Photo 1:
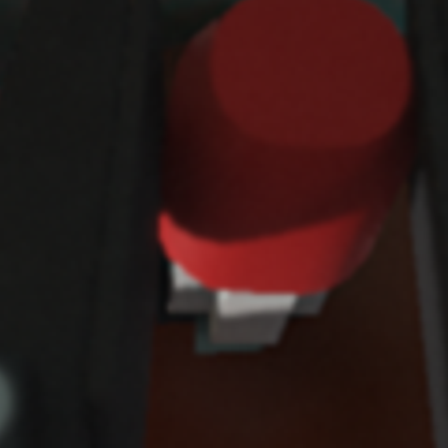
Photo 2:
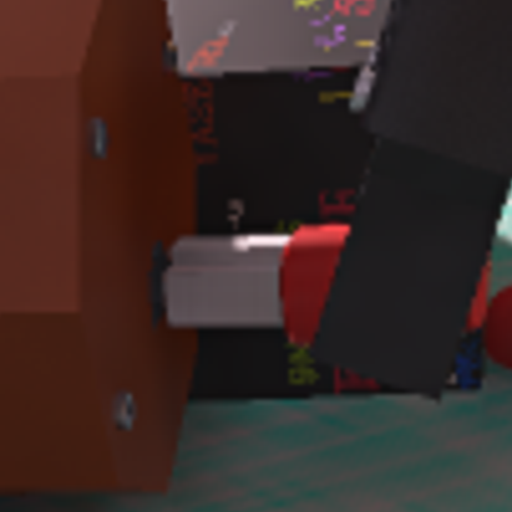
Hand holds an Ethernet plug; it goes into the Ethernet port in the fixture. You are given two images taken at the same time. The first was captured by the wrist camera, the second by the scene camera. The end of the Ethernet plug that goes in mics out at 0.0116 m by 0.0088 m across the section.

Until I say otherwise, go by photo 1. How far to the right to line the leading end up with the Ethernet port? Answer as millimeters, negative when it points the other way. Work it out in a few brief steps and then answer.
Leading end at (242, 269), Ethernet port at (228, 275)
Gap along the axis ≈ 2.5 mm
Pushed straight in, it lands at (242, 279)
Its miss has a component of 13.9 px to the right
Scale that way ≈ 12.36 px/mm
Offset = 13.9 / 12.36 = 1.1 mm
So: -1.1
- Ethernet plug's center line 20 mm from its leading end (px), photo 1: (274, 174)
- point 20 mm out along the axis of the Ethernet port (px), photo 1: (230, 179)
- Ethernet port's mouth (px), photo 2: (160, 288)
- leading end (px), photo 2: (178, 286)
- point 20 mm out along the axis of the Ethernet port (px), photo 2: (319, 283)
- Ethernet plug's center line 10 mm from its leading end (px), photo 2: (256, 285)
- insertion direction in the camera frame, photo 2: [-0.98, 0.05, 0.21]
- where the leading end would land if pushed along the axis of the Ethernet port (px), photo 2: (158, 287)

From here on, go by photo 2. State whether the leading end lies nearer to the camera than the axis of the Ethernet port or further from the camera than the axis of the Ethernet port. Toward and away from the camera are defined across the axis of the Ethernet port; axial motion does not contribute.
nearer

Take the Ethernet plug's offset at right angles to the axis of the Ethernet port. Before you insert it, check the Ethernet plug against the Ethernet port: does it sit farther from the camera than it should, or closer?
Closer
